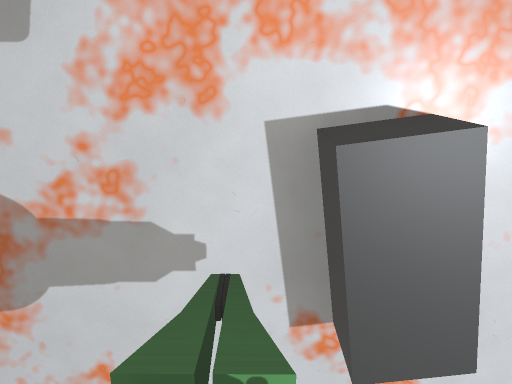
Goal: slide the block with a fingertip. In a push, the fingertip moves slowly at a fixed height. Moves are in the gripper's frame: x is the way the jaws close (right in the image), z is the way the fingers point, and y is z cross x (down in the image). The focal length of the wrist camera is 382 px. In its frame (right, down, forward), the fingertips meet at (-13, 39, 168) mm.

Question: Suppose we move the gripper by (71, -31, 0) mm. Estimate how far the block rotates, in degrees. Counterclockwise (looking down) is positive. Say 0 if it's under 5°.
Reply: -29
